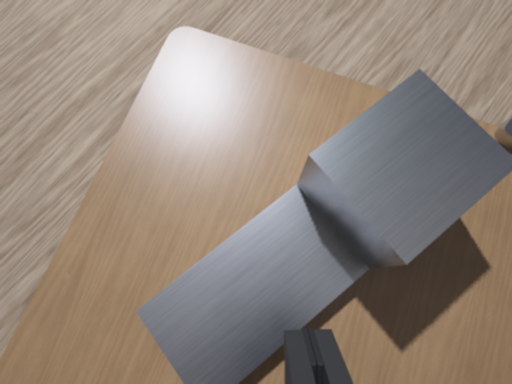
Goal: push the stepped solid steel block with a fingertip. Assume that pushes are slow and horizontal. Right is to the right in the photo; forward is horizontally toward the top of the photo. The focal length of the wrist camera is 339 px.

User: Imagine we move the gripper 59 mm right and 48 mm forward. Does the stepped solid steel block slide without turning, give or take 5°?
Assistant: No
